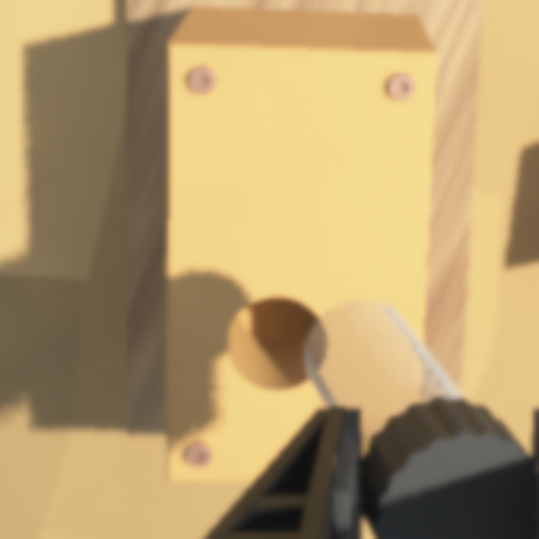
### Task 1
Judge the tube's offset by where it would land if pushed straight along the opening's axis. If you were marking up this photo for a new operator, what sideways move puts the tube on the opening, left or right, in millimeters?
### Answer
Left, 12.0 mm
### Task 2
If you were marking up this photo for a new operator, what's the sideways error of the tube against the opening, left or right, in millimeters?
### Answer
Right, 12.0 mm
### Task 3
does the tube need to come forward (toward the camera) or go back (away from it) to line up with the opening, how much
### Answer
back, 13.8 mm
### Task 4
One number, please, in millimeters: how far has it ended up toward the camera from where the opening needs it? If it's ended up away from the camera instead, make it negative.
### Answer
+13.8 mm
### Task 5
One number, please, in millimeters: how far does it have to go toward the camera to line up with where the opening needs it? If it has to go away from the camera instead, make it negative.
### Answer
-13.8 mm
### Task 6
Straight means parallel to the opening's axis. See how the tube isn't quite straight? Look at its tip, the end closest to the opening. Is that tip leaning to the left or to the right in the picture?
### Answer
Left
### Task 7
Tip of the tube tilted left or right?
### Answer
Left
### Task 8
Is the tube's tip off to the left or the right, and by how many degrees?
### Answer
The left, 11.7°
